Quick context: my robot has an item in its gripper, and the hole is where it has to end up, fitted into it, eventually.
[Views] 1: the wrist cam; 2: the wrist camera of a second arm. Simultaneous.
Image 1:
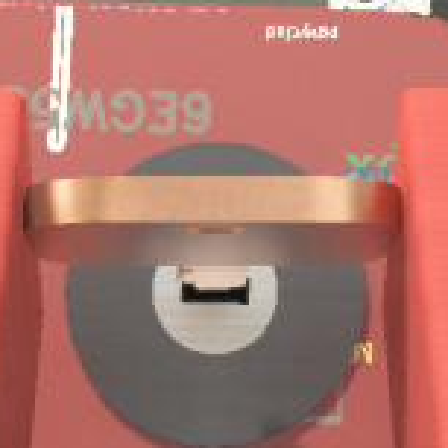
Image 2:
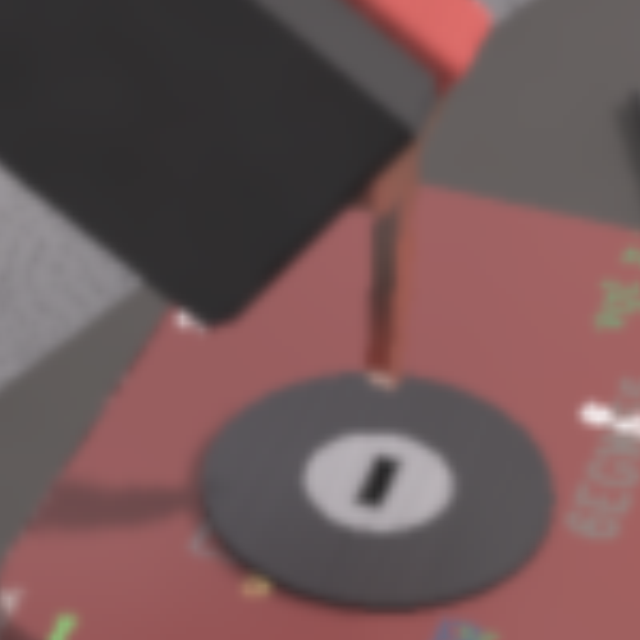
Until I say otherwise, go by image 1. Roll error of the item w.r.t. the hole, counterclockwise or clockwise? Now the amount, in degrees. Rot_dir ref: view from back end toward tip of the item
Counterclockwise, 2°
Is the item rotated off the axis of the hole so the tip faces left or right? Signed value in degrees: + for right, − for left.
0
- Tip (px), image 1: [209, 277]
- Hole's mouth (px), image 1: [215, 290]
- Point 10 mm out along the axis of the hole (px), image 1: [215, 279]
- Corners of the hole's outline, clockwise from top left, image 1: [181, 277], [249, 278], [249, 304], [180, 302]
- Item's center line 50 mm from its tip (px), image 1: [214, 199]
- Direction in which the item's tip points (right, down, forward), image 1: [-0.03, 0.32, 0.95]
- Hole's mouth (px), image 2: [378, 481]
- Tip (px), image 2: [387, 378]
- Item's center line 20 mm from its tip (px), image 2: [399, 177]
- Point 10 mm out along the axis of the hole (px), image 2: [384, 391]
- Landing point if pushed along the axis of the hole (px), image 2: [380, 477]
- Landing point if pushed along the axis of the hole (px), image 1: [209, 290]
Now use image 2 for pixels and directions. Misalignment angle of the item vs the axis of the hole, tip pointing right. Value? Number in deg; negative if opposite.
0
